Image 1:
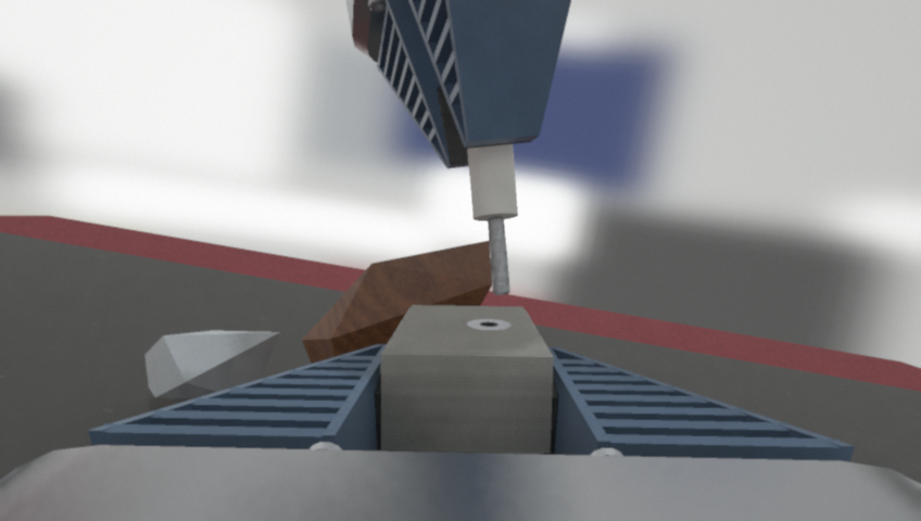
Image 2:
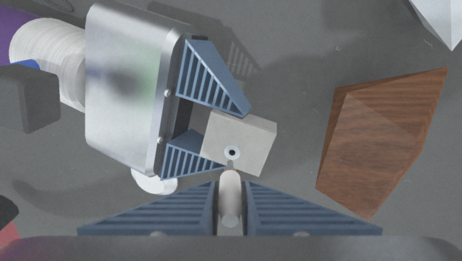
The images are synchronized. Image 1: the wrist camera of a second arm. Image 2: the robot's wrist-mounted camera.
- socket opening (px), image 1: (489, 324)
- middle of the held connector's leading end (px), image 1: (501, 294)
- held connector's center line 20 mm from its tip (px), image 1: (494, 209)
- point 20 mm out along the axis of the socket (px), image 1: (490, 237)
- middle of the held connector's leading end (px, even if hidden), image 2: (230, 162)
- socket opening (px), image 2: (232, 152)
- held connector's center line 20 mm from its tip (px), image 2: (230, 180)
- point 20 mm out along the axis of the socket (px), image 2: (225, 169)
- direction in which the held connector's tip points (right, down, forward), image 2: [0.00, -0.35, 0.94]
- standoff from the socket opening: 6.8 mm
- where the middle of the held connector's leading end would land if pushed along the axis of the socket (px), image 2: (232, 156)
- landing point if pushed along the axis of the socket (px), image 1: (501, 323)

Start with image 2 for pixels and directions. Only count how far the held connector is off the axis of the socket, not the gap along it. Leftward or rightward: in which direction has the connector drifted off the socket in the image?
Rightward

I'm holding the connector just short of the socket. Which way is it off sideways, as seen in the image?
Right.

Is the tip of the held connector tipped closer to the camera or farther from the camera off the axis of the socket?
farther

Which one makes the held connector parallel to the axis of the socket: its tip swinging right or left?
right

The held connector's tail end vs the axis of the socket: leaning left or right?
right

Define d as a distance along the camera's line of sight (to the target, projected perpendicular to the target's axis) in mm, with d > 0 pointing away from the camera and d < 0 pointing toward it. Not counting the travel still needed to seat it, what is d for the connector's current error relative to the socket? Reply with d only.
2.8
